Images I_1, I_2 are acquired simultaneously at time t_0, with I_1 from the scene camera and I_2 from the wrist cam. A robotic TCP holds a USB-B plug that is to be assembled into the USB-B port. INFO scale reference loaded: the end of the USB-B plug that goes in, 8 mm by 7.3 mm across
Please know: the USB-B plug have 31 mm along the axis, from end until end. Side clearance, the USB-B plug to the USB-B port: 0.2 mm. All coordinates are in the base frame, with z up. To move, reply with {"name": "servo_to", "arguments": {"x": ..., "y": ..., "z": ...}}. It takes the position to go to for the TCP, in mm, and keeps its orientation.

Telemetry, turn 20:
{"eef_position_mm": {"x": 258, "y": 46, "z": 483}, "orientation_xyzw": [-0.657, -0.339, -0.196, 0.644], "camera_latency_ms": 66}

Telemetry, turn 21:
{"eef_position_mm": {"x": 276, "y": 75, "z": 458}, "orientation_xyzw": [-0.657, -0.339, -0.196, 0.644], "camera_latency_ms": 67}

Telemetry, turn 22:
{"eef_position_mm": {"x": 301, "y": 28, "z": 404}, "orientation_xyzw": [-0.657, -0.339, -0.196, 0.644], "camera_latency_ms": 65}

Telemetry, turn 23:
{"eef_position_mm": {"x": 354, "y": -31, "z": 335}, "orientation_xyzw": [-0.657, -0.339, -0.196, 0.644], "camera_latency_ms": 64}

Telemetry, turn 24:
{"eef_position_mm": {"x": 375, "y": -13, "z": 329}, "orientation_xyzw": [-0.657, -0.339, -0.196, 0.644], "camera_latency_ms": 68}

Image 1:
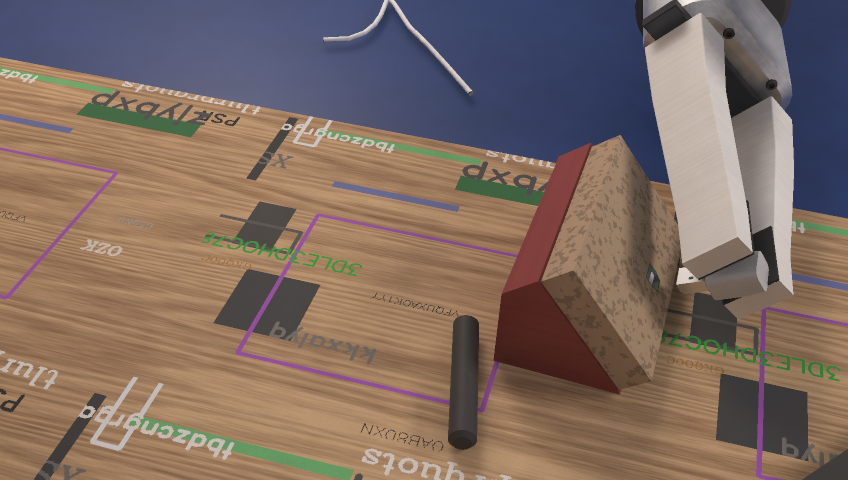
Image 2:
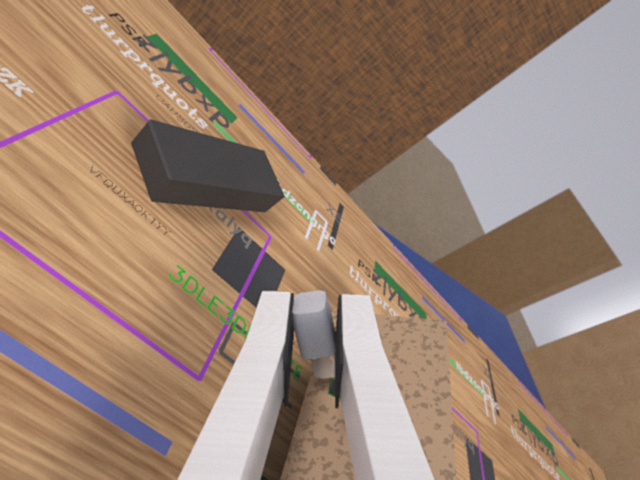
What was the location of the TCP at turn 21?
{"x": 276, "y": 75, "z": 458}
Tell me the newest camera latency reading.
68 ms
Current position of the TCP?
{"x": 375, "y": -13, "z": 329}
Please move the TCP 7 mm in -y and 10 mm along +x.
{"name": "servo_to", "arguments": {"x": 385, "y": -20, "z": 329}}
